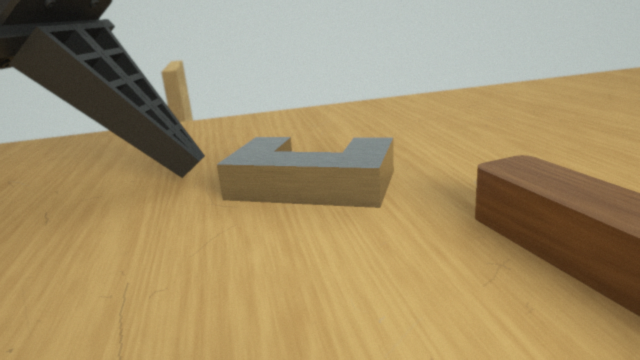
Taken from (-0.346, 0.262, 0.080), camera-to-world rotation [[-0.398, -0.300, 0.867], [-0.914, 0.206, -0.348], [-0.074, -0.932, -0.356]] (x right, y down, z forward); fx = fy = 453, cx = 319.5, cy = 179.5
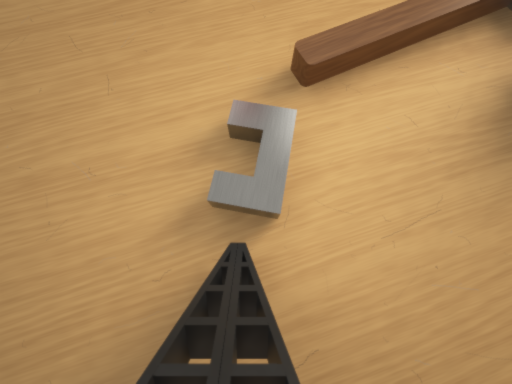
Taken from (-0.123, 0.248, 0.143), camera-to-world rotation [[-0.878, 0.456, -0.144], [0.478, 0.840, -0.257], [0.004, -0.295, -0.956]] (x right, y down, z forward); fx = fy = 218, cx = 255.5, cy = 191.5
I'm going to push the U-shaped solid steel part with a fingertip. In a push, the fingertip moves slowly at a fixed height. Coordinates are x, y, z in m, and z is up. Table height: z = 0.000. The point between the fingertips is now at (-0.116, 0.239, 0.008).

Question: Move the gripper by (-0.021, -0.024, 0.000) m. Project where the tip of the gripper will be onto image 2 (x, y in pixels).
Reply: (250, 200)

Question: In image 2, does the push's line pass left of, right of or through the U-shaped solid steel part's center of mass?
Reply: Through it

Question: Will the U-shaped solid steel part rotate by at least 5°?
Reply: No
